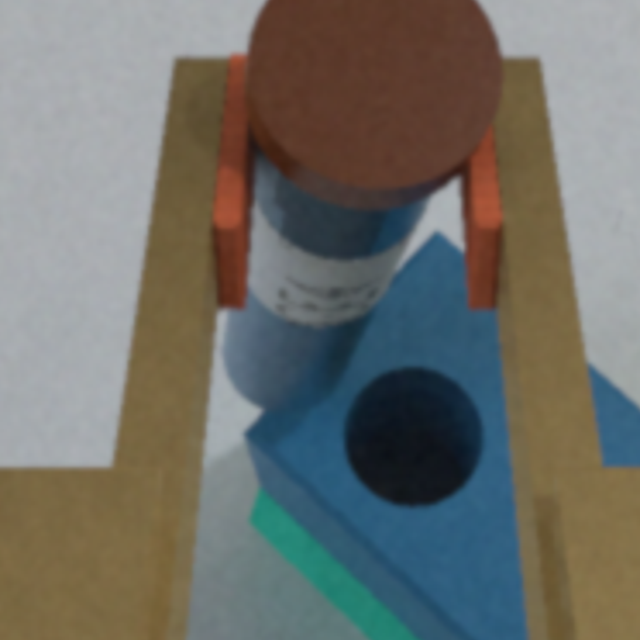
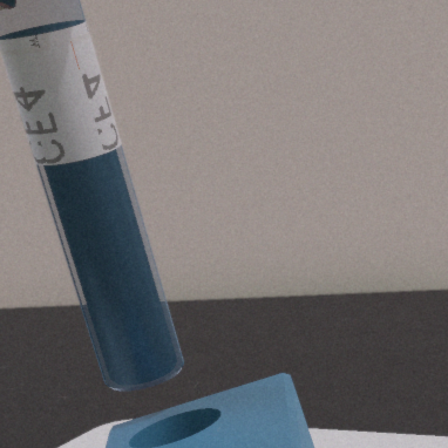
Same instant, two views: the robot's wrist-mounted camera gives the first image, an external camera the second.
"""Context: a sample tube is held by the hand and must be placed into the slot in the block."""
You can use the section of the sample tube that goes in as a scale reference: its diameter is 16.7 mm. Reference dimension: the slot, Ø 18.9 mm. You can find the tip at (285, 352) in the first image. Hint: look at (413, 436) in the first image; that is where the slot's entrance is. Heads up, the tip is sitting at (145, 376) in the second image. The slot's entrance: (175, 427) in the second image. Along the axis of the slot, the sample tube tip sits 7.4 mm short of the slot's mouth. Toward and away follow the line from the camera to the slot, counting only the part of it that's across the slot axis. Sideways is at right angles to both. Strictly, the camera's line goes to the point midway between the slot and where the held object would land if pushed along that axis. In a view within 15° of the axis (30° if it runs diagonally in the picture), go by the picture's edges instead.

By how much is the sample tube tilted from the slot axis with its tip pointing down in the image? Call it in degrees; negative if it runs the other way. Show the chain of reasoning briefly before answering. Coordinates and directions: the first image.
Tip at (285, 352)
50 mm back along its center line: (319, 243)
If it were straight, that would be at (265, 239)
The difference has a component of 3.0 px down in the image
At about 9.24 px/mm, that's 3.0 / 9.24 = 0.3 mm
Its rear end leans asin(0.3 / 50) = 0° that way
So: 0

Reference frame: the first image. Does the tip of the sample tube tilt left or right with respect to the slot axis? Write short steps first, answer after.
Tip at (285, 352)
50 mm back along its center line: (319, 243)
If it were straight, that would be at (265, 239)
The difference has a component of 53.7 px right
At about 9.6 px/mm, that's 53.7 / 9.6 = 5.6 mm
Its rear end leans asin(5.6 / 50) = 6° that way, so its tip points left
So: left

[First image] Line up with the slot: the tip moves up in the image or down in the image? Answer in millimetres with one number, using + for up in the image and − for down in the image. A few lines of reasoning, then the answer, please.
Tip at (285, 352), slot at (413, 436)
Gap along the axis ≈ 7.4 mm
Pushed straight in, it lands at (287, 365)
Its miss has a component of 71.1 px up in the image
Scale that way ≈ 7.36 px/mm
Offset = 71.1 / 7.36 = 9.7 mm
So: -9.7

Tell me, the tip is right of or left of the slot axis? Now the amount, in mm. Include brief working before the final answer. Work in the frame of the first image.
Tip at (285, 352), slot at (413, 436)
Gap along the axis ≈ 7.4 mm
Pushed straight in, it lands at (287, 365)
Its miss has a component of 125.9 px left
Scale that way ≈ 7.39 px/mm
Offset = 125.9 / 7.39 = 17.0 mm
So: left, 17.0 mm

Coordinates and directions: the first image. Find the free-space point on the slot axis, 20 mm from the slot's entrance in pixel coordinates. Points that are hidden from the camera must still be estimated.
(418, 405)

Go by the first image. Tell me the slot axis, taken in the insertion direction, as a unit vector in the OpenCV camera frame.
[0.00, 0.35, 0.94]

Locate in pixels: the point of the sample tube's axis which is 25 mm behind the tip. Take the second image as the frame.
(112, 264)

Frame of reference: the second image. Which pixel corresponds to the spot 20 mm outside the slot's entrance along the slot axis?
(141, 335)

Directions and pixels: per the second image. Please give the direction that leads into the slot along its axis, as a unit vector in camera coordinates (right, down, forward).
[0.25, 0.92, 0.31]

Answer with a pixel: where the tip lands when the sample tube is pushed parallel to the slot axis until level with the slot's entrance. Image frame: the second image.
(157, 407)

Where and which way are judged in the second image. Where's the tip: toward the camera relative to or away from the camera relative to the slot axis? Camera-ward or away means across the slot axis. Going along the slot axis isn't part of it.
away

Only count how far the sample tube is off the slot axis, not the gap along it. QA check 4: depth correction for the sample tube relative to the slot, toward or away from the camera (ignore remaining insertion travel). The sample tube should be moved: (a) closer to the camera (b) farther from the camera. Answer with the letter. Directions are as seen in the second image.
a

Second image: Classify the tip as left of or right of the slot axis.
left
